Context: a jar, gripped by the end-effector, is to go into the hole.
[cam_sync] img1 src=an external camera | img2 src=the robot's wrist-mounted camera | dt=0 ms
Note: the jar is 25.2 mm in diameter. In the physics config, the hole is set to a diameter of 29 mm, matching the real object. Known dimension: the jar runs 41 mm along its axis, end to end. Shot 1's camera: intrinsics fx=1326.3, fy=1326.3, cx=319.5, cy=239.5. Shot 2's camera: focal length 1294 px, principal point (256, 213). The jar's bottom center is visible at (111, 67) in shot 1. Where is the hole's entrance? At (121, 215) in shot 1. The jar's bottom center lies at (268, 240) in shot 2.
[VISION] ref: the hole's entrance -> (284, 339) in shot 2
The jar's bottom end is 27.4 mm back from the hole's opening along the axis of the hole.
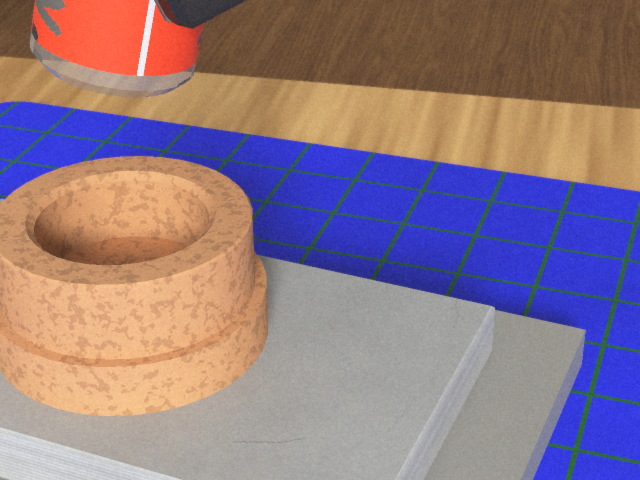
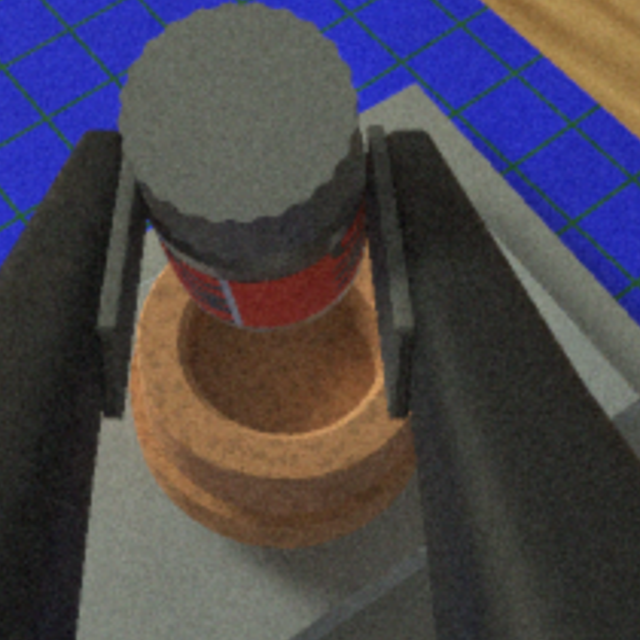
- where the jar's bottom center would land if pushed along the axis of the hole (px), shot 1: (125, 222)
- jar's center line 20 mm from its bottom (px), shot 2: (255, 185)
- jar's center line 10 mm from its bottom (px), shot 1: (121, 6)
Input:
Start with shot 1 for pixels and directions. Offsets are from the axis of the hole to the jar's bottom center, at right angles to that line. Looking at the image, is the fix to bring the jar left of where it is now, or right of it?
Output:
The fix is to bring it left.
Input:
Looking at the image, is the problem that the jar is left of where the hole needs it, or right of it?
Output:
It's right of it.
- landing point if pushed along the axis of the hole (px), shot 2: (267, 336)
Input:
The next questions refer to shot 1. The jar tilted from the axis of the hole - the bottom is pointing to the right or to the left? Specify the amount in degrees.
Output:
13° left
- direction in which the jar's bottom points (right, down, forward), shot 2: [0.09, 0.34, 0.94]
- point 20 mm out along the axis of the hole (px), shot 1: (111, 105)
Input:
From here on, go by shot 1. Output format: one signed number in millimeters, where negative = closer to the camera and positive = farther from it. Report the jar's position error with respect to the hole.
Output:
-2.5
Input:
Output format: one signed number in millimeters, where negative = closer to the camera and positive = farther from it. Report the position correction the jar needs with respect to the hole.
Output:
2.5
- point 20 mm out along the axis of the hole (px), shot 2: (287, 272)
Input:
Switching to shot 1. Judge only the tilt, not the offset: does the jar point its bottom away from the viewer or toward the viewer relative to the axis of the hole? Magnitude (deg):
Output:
0°
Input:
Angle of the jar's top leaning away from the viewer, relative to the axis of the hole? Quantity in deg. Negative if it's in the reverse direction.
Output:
0
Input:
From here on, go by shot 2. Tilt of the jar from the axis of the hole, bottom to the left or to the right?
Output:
right
